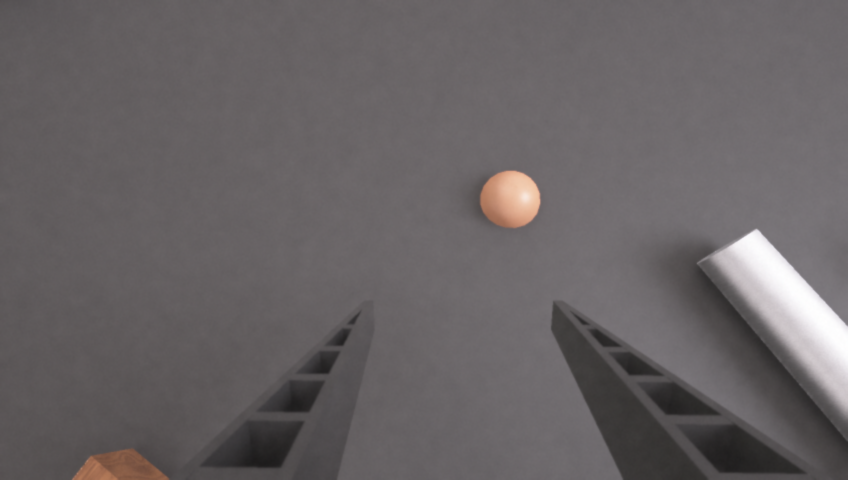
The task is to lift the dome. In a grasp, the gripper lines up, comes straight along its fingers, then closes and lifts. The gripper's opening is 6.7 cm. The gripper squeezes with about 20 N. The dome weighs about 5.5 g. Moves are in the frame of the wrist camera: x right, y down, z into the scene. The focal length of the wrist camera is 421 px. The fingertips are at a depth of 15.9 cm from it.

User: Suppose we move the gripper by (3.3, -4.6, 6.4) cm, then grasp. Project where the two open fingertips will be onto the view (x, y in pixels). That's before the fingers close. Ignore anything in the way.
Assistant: (449, 207) and (576, 207)

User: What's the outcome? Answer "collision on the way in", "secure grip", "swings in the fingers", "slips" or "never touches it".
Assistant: slips
